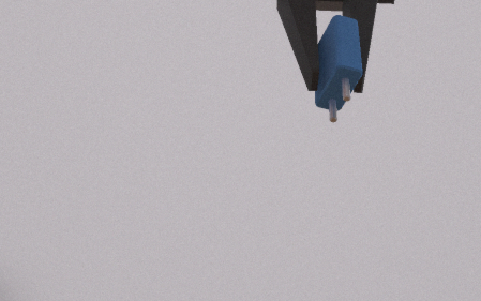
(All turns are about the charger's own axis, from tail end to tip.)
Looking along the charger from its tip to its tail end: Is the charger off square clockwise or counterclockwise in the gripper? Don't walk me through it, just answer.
clockwise
